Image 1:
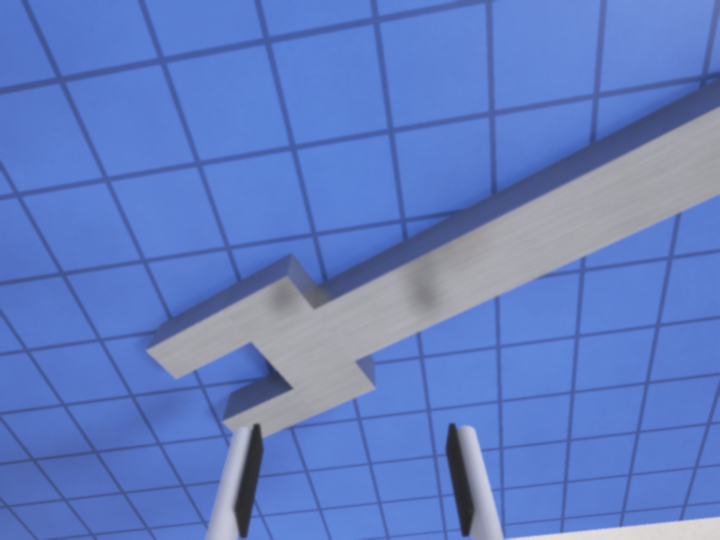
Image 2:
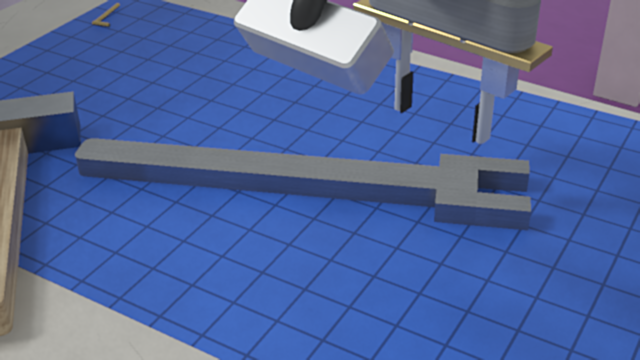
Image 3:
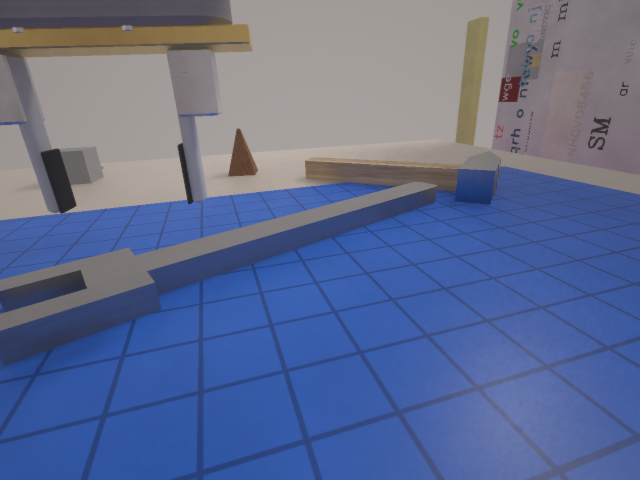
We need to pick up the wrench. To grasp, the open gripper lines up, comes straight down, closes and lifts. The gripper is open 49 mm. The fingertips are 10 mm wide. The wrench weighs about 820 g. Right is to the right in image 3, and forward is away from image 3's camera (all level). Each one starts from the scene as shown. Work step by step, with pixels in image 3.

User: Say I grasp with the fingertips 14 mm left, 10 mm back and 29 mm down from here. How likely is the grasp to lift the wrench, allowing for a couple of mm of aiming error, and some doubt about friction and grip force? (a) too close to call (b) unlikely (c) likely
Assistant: Open fingertips: (45, 281) and (164, 271)
Their height above the table: 16 mm
Way in: clear.
Between the pads: nothing. They close 2 mm short of it.
Answer: b

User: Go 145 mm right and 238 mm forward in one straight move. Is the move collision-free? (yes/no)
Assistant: Path of the gripper's tip: (131, 205) to (380, 136)
Height above the table: 45 mm to 45 mm
Nothing is in the way.
Answer: yes

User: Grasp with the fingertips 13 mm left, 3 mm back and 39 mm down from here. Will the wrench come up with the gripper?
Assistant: Open fingertips: (64, 294) and (175, 283)
Their height above the table: 6 mm
Way in: a finger hits the wrench at (63, 274).
Answer: No.

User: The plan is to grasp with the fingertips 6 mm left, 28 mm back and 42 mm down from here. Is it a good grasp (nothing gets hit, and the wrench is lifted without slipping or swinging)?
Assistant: Open fingertips: (40, 335) and (170, 321)
Their height above the table: 2 mm
Way in: a finger hits the wrench at (19, 319).
Answer: No.

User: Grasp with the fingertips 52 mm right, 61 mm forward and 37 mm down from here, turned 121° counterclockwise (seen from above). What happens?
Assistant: Open fingertips: (257, 221) and (298, 241)
Their height above the table: 8 mm
Way in: clear.
The fingers overlap it by 6 mm from their tips.
Width at the pads: 23 mm
Once gripped, the pads press on it head-on.
Weight: about 820 g
Center of mass: (272, 237), 6 mm horizontally from the middle of where it's gripped
The pads can hold that.
Answer: It's held firmly, and lifts cleanly.
